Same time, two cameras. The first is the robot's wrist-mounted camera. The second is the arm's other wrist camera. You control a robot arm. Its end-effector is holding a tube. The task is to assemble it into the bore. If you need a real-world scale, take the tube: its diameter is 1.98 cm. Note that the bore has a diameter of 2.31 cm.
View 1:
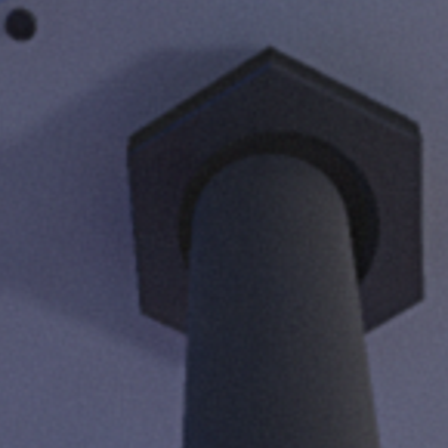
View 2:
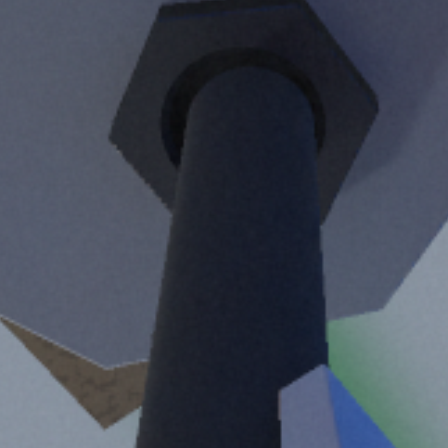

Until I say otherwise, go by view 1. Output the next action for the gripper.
It's lined up and straight, so push it straight in.
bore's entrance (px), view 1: [278, 229]
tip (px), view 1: [269, 229]
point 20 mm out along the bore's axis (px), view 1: [282, 289]
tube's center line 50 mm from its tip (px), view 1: [278, 399]
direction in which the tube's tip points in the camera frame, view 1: [-0.04, -0.51, 0.86]
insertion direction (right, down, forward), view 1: [-0.04, -0.51, 0.86]
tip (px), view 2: [250, 127]
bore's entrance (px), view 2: [243, 126]
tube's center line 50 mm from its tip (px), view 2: [243, 275]
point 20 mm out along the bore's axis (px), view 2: [240, 177]
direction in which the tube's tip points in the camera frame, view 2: [-0.01, -0.45, 0.90]
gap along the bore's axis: 1.2 mm
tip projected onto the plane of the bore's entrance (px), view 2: [250, 124]
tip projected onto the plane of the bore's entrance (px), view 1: [269, 226]
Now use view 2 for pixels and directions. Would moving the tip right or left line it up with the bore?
left
